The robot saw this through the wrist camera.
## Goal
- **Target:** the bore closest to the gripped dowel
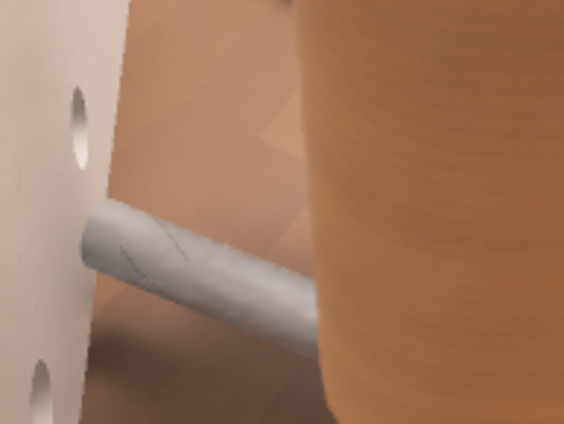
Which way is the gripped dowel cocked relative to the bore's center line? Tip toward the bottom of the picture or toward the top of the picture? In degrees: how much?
18° up
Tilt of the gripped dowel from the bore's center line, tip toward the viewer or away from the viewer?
away
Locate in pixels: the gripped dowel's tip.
x=101, y=233
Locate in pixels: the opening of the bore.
x=80, y=127
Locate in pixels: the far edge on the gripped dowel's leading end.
x=117, y=236
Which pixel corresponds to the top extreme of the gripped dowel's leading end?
x=109, y=198
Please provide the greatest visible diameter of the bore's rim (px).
83
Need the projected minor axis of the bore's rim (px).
16
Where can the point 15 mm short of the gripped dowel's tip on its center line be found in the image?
x=242, y=290
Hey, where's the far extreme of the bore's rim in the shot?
x=88, y=129
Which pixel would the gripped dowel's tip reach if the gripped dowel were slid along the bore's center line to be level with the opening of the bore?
x=83, y=233
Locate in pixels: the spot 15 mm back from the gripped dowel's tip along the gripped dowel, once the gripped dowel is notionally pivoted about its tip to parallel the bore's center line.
x=261, y=236
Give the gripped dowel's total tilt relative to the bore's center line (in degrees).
26
